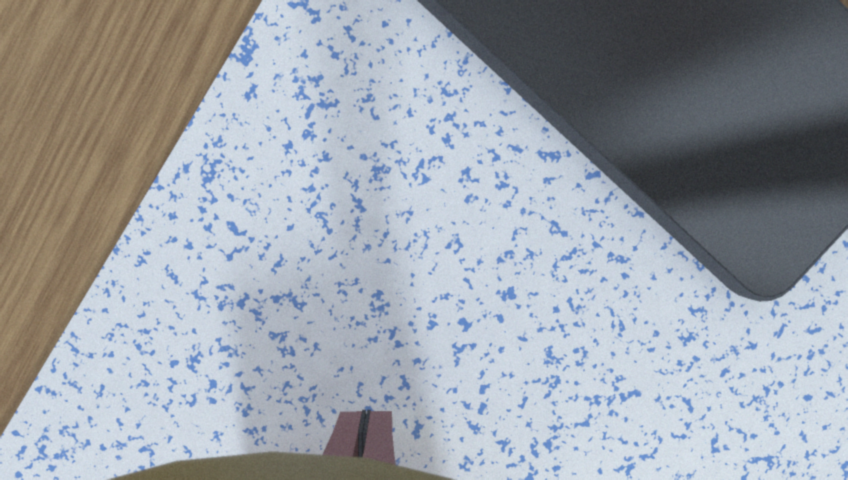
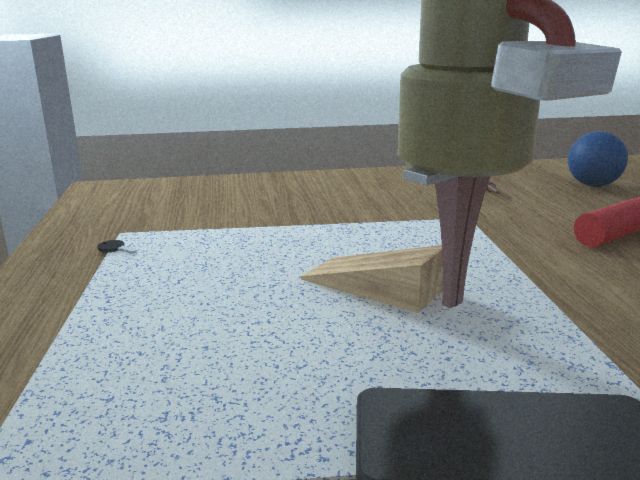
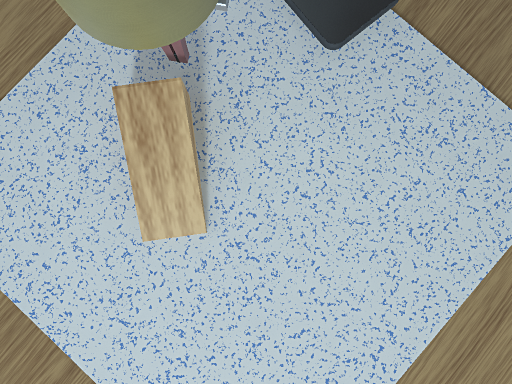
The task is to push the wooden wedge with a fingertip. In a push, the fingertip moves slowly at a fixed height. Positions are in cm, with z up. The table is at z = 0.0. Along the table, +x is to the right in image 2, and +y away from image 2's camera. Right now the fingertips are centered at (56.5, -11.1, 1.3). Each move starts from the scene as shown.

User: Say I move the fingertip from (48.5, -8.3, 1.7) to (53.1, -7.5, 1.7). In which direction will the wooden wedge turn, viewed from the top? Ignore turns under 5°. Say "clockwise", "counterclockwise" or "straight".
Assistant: counterclockwise

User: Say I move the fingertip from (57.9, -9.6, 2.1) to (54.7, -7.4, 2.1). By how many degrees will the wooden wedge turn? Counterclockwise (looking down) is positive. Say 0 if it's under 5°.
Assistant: 0

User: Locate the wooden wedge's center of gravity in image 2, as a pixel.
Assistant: (388, 274)

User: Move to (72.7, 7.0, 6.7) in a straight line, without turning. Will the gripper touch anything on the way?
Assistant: No

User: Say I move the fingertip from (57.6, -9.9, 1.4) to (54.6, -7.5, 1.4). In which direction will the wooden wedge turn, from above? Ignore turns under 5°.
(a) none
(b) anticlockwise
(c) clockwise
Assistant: a

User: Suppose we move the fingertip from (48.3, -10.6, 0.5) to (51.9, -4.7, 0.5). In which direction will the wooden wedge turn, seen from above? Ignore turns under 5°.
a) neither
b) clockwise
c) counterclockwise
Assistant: b

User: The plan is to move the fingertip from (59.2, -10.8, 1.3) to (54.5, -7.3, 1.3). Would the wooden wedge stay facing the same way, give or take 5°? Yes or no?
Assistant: Yes

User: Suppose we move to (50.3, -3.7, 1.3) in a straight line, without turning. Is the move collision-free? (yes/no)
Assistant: no

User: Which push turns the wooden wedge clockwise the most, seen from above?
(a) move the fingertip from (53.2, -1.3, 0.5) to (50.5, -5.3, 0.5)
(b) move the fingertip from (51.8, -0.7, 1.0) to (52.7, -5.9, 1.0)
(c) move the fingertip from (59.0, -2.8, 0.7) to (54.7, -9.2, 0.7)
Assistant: (c)
